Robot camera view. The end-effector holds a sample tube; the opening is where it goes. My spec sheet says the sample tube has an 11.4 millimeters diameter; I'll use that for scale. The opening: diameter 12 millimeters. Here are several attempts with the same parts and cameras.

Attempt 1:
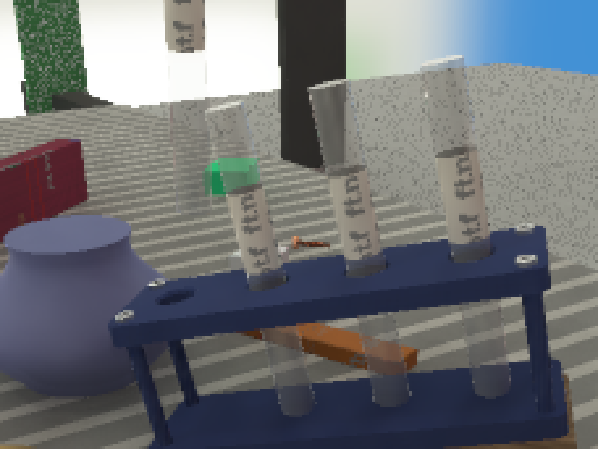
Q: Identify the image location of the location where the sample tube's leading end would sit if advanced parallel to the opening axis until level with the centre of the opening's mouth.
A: (213, 279)
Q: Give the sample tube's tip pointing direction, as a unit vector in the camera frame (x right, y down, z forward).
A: [0.00, 0.88, 0.47]

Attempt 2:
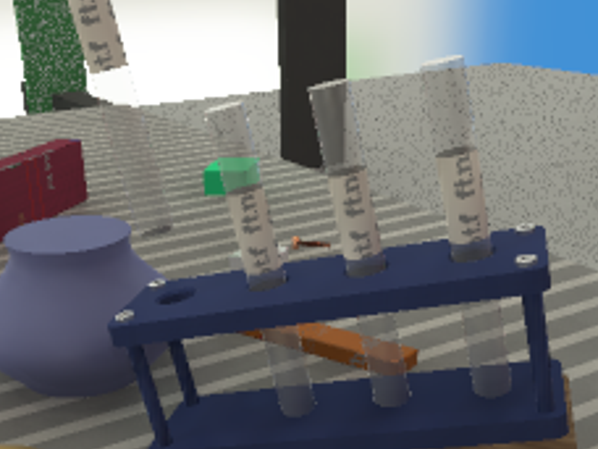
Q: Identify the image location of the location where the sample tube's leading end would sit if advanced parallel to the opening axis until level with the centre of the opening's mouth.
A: (175, 296)
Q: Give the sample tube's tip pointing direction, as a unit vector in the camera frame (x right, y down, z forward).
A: [0.22, 0.90, 0.37]

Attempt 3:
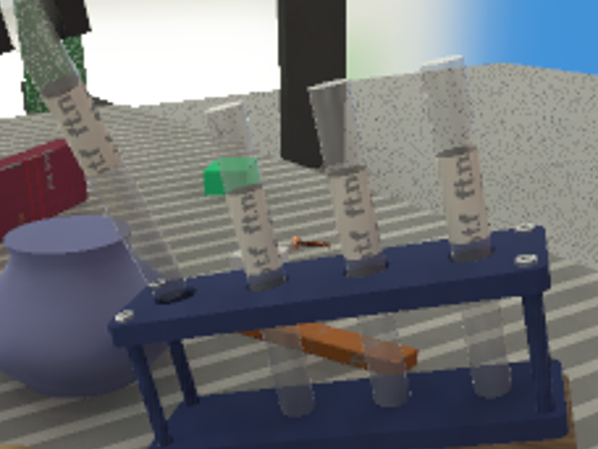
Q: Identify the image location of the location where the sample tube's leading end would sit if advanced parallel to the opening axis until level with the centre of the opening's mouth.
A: (172, 295)
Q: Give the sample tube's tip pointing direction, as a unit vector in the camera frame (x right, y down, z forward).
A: [0.31, 0.68, 0.67]

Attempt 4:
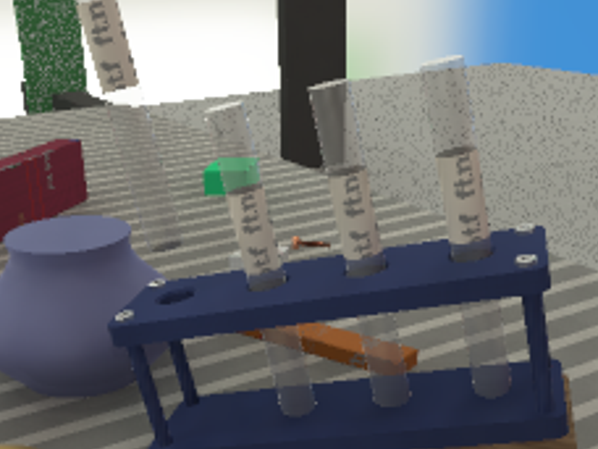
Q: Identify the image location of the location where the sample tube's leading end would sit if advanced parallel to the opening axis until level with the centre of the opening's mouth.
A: (180, 293)
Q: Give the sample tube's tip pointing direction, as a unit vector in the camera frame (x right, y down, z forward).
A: [0.22, 0.90, 0.37]

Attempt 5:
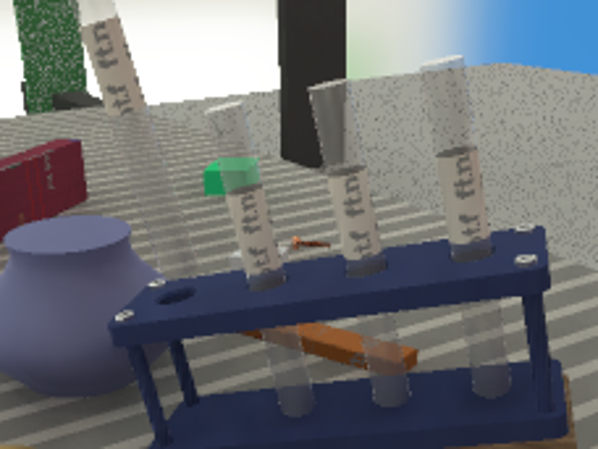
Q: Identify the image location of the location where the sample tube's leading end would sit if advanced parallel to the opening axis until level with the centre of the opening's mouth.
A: (189, 301)
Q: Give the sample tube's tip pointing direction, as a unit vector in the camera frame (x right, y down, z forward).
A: [0.26, 0.89, 0.38]

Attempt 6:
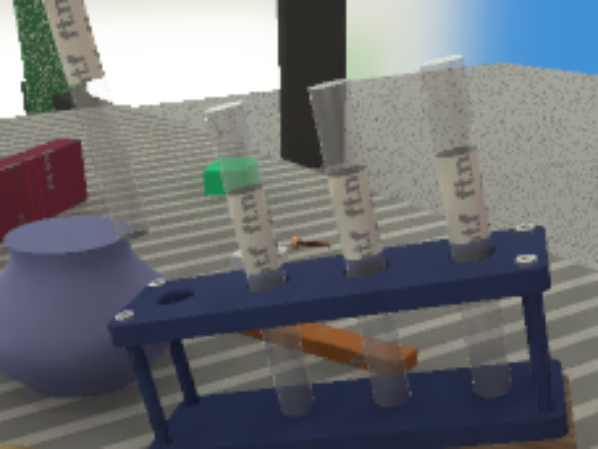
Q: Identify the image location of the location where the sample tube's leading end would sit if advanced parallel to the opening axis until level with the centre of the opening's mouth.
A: (151, 291)
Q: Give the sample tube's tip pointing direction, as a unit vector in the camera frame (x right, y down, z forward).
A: [0.22, 0.90, 0.37]

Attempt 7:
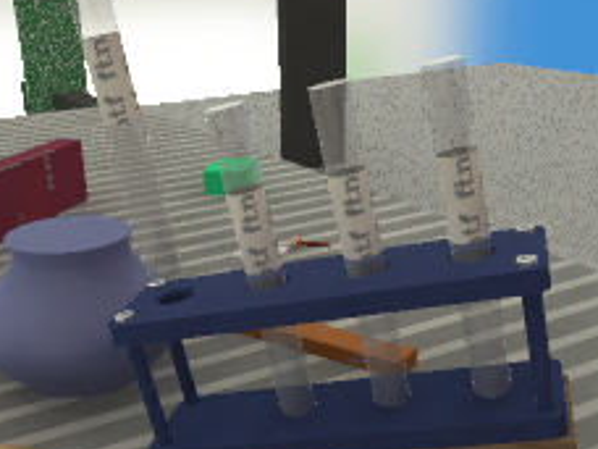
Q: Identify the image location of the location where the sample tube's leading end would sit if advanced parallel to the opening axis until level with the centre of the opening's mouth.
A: (171, 293)
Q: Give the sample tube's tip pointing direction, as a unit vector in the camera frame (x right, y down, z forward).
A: [0.20, 0.90, 0.39]

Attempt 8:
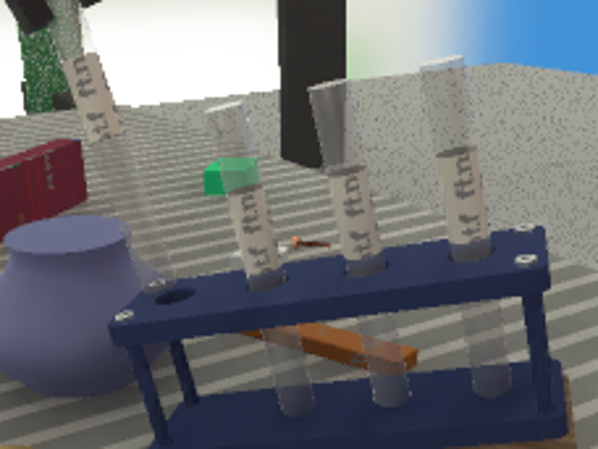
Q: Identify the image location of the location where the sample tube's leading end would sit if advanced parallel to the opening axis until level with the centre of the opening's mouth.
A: (163, 296)
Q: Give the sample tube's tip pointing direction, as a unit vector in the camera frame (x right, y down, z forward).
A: [0.30, 0.92, 0.24]
